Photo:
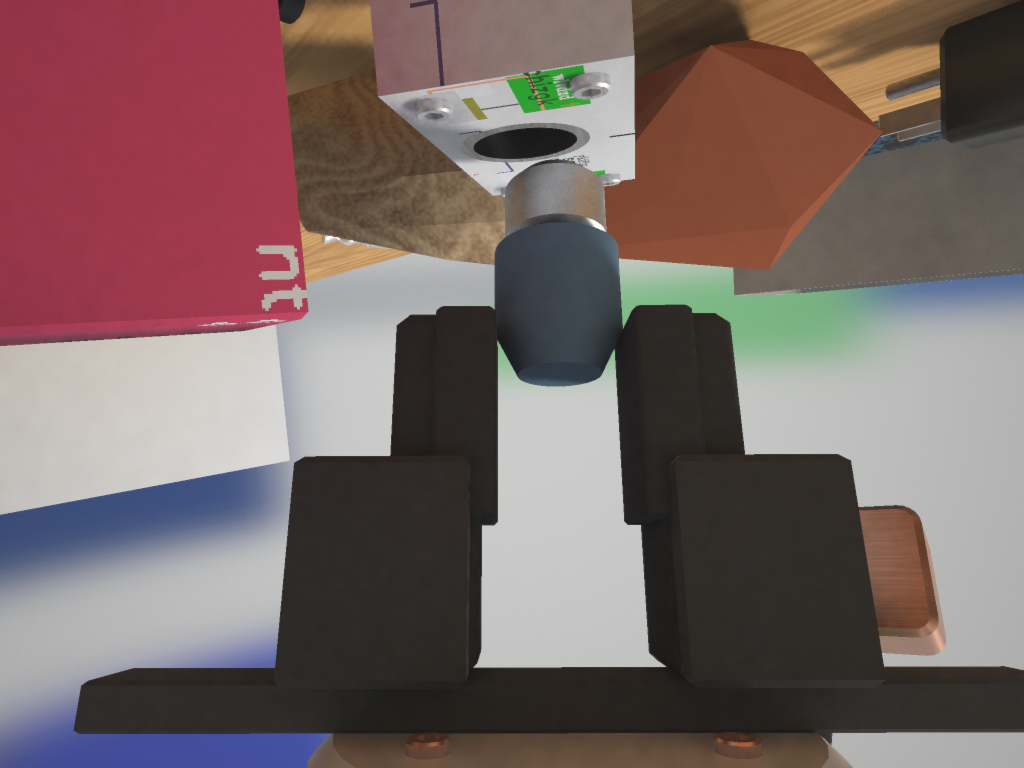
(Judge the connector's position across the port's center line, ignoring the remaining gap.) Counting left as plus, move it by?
4.4 mm
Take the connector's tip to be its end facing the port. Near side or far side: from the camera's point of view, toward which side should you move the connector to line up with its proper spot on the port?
Near side
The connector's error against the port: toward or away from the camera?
Away
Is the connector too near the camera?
No
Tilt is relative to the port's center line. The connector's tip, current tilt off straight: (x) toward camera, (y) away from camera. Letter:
y
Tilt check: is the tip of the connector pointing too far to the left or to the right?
right
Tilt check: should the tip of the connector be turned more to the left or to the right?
left
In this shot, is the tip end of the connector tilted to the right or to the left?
It's tilted to the right.
